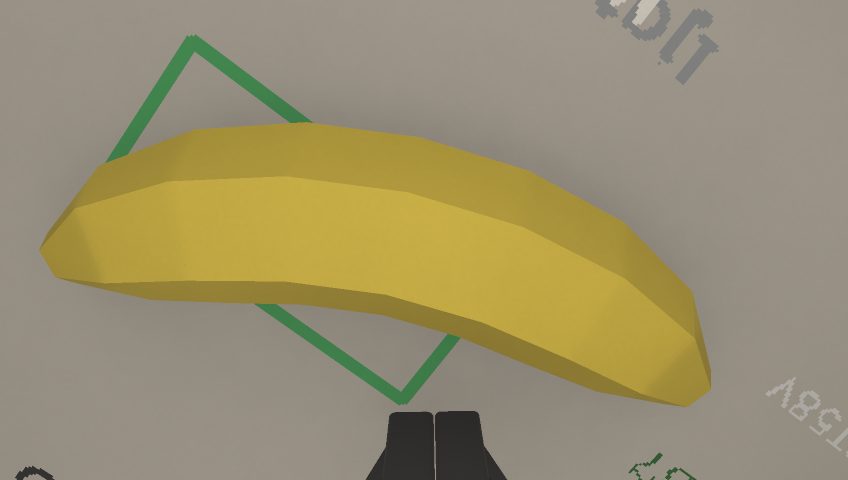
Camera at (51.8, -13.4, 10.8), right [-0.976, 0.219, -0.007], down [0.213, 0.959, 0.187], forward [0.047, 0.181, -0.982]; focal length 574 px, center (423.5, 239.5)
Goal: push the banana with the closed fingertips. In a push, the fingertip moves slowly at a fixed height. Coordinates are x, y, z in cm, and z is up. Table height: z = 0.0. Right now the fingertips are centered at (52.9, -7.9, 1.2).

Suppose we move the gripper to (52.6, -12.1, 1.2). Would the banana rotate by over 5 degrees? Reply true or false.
true

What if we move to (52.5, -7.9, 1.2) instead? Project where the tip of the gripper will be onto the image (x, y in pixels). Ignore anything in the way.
(459, 440)

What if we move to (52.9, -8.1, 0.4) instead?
(431, 409)
